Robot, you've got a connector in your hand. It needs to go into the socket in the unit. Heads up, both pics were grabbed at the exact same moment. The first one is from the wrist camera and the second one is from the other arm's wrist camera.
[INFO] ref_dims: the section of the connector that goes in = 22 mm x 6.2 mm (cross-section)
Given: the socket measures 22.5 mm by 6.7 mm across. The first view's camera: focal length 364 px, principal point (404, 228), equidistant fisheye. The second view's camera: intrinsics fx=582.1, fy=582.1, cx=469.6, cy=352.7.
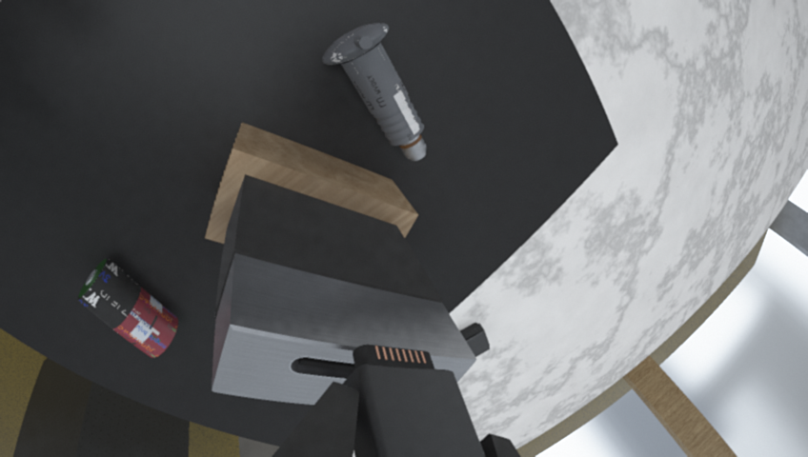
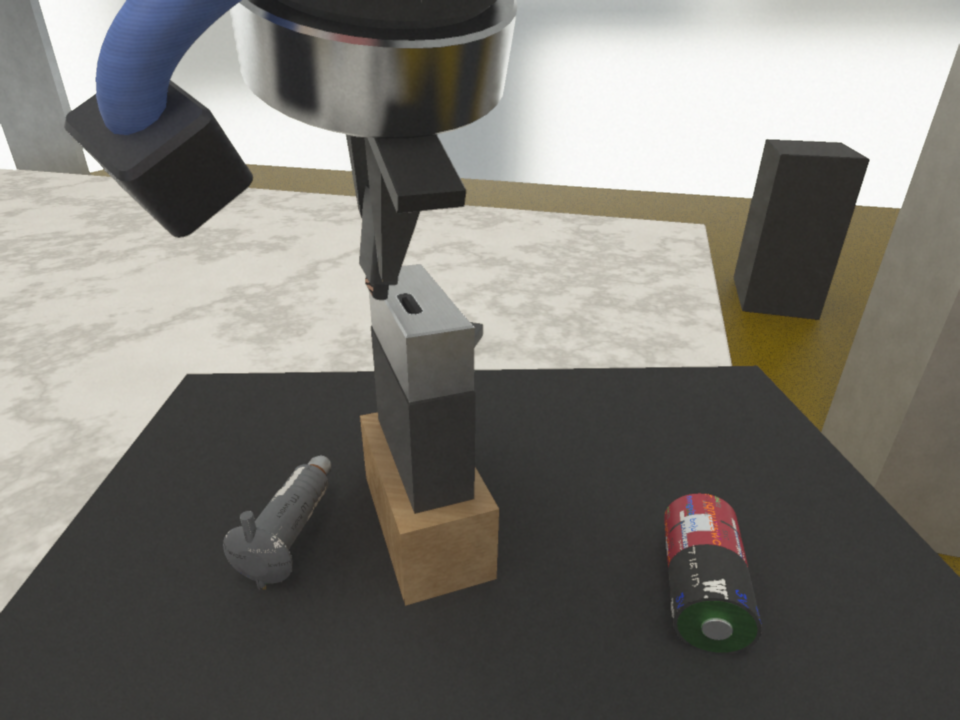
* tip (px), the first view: (392, 354)
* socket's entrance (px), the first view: (332, 369)
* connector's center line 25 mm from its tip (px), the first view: (419, 447)
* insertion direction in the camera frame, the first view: [-0.32, -0.50, 0.80]
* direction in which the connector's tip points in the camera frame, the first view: [-0.24, -0.63, 0.74]
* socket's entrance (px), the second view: (409, 303)
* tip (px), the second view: (376, 290)
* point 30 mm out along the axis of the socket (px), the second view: (405, 230)
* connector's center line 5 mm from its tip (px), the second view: (377, 279)
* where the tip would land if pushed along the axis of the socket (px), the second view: (376, 296)
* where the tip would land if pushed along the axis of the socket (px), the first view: (389, 346)

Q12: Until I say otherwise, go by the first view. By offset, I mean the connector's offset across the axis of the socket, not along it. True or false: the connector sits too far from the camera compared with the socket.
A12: False

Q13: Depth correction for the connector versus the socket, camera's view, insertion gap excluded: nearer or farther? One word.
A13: farther

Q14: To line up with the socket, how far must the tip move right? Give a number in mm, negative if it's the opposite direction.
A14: -15.6

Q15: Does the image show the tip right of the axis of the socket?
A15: yes

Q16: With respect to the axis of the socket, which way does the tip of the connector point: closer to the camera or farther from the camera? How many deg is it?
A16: closer, 7°

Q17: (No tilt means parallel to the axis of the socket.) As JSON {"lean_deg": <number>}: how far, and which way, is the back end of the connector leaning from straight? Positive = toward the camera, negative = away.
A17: {"lean_deg": -7}

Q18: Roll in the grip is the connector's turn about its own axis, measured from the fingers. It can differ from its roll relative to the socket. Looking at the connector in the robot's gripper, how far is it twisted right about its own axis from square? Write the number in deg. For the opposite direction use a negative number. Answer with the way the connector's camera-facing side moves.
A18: +4

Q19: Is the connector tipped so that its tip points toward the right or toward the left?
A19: Its tip points toward the right.
